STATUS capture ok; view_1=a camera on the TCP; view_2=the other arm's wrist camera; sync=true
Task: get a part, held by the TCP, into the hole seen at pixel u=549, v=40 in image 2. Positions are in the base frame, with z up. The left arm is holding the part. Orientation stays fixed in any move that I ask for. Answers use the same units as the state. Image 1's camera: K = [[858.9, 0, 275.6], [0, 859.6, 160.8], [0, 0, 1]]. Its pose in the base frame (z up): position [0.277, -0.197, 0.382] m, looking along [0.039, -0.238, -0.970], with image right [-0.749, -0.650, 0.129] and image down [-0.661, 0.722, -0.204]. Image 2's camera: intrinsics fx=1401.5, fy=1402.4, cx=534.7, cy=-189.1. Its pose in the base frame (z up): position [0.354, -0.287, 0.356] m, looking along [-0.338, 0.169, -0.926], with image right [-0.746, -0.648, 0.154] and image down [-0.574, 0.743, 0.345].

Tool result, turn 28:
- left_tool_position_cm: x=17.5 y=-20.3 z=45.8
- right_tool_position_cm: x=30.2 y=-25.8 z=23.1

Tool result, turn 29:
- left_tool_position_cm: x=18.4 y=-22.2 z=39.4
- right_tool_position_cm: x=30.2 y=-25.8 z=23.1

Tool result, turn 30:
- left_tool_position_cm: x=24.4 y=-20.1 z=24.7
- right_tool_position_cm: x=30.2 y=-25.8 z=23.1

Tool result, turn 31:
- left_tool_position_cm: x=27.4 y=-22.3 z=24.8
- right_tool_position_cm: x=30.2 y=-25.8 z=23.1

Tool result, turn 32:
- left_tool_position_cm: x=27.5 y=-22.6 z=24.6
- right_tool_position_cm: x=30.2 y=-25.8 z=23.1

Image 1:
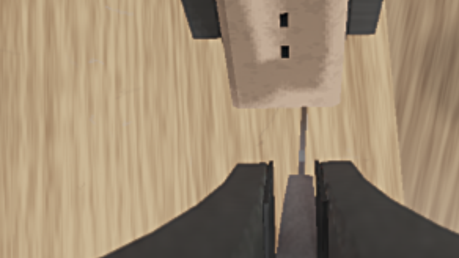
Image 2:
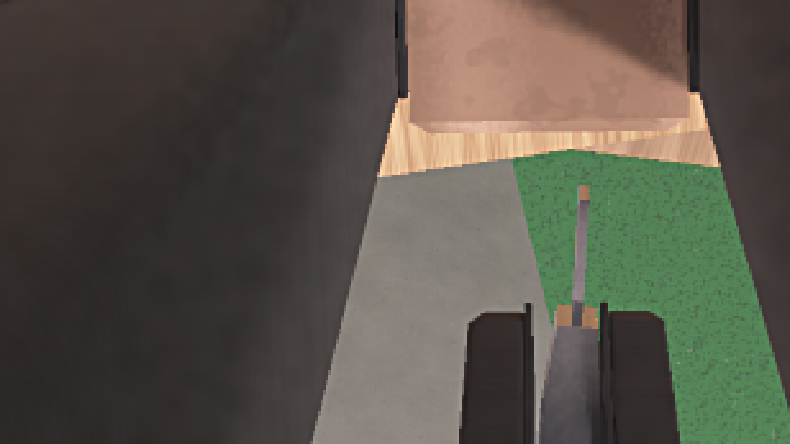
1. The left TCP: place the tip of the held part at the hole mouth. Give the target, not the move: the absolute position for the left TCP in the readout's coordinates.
x=28.5 y=-23.4 z=23.9
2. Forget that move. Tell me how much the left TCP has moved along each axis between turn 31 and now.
x=0.1 y=-0.3 z=-0.2
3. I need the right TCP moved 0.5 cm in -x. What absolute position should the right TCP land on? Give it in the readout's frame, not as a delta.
x=29.7 y=-25.8 z=23.1
